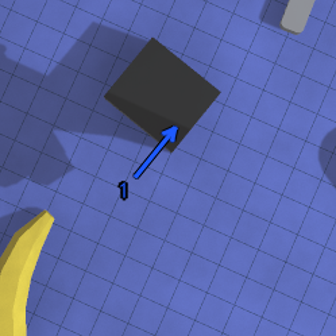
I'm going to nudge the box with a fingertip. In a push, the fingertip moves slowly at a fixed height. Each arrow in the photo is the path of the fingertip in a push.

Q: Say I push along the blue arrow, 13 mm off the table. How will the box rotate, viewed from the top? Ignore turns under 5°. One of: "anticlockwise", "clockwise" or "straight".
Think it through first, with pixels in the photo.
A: The push goes from (136, 176) to (174, 128).
In the photo, it goes mostly up.
The center of mass is at (162, 96).
The push's line passes right of the center of mass.
Pushing up, right of the center of mass, turns it counterclockwise.
Answer: anticlockwise
